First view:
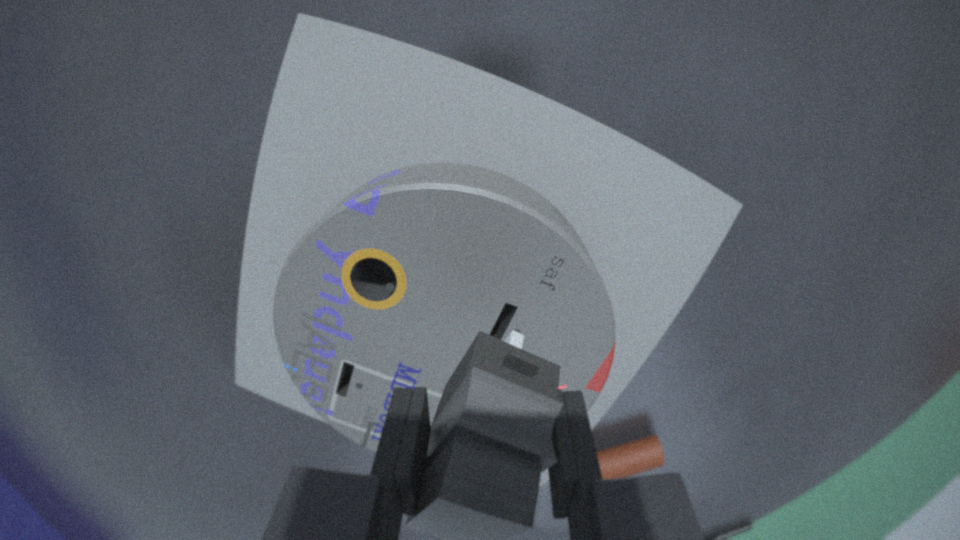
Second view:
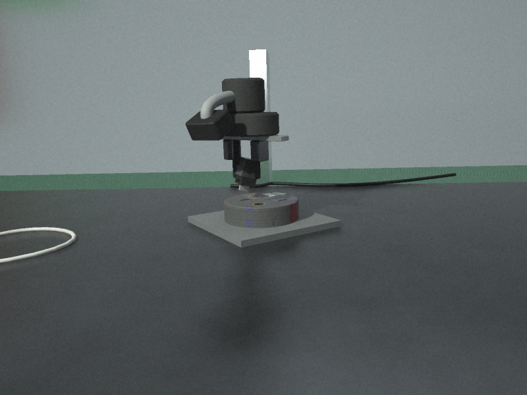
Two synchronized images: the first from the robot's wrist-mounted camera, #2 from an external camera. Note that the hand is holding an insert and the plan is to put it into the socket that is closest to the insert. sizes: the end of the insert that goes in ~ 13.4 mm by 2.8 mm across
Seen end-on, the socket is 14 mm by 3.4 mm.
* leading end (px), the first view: (505, 349)
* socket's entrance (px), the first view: (500, 326)
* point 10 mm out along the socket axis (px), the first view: (501, 350)
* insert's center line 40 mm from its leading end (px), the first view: (464, 518)
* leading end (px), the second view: (243, 190)
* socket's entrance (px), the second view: (245, 199)
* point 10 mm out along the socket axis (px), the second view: (245, 192)
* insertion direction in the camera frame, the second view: [0.03, 0.98, 0.20]
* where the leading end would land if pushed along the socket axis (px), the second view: (243, 200)
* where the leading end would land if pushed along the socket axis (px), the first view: (504, 320)

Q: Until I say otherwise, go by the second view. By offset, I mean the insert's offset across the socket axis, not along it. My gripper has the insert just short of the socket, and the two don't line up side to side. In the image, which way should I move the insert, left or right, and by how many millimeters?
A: Right, 2.0 mm

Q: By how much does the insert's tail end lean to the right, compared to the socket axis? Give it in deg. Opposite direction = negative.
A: 15

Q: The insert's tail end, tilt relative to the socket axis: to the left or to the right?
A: right

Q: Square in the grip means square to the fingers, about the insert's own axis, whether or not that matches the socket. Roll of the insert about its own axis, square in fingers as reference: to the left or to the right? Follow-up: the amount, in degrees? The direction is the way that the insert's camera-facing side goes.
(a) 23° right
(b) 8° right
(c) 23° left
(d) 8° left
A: c

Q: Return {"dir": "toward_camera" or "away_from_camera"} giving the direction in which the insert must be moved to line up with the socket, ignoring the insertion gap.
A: {"dir": "away_from_camera"}

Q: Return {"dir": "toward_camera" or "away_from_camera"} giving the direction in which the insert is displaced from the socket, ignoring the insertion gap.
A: {"dir": "toward_camera"}

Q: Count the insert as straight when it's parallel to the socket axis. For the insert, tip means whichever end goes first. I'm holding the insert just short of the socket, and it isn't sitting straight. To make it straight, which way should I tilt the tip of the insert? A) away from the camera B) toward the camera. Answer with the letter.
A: A

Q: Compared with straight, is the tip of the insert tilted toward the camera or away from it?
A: The tip is tilted 2° toward the camera.

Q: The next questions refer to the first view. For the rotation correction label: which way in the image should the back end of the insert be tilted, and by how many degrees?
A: Right, 11°

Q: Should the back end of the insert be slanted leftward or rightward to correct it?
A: It should be slanted rightward.
